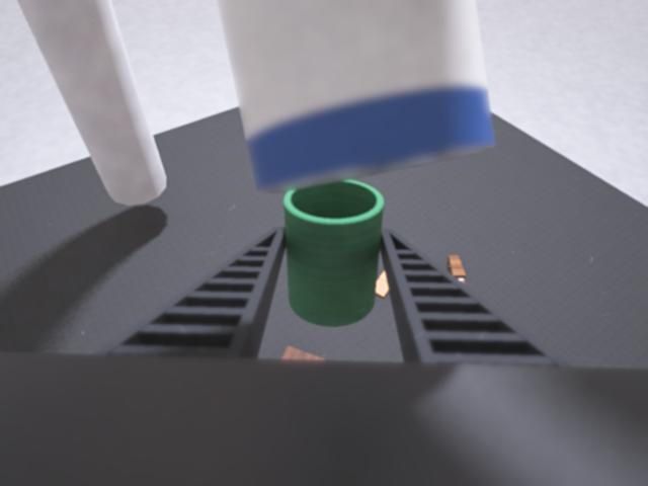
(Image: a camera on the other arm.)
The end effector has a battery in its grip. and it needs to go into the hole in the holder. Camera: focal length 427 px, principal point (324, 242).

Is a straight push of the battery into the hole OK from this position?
No. Swing the battery's tail end 13° right and 24° towards the camera, pivoting on its leading end. Move the battery 6.3 mm left and 77.9 mm away from the camera. Then slide it straight in.
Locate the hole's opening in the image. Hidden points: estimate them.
(333, 198)
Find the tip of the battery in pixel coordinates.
(372, 173)
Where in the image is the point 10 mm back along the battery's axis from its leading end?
(356, 82)
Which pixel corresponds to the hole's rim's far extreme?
(335, 180)
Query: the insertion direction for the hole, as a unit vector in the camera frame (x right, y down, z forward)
[-0.01, 0.85, 0.53]
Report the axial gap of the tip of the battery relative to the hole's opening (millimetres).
41.3
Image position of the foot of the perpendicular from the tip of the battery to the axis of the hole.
(336, 58)
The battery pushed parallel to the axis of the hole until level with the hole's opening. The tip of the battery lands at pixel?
(355, 408)
